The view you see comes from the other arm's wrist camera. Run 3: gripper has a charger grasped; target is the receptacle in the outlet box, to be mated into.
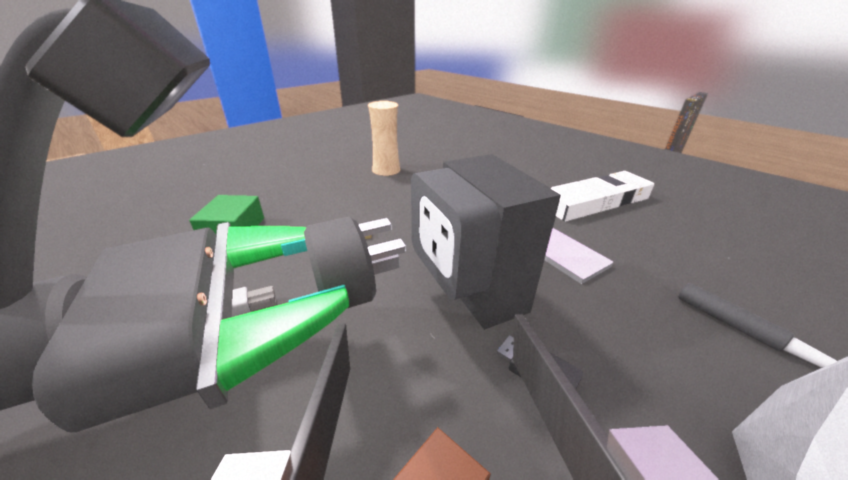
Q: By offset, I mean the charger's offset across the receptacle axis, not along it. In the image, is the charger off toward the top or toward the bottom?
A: Bottom

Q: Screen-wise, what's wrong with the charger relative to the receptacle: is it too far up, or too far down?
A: It's too far down on the screen.

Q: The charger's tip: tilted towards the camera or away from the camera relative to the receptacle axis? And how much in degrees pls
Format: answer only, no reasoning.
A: 2° towards

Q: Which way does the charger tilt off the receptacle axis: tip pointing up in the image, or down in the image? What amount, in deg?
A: 1° up
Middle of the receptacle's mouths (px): (434, 236)
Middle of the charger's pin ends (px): (397, 248)
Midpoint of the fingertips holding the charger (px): (336, 263)
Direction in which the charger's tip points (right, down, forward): [0.92, -0.24, 0.31]
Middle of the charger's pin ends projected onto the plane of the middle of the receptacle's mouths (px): (434, 239)
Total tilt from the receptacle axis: 2°
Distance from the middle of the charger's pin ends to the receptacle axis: 2 mm
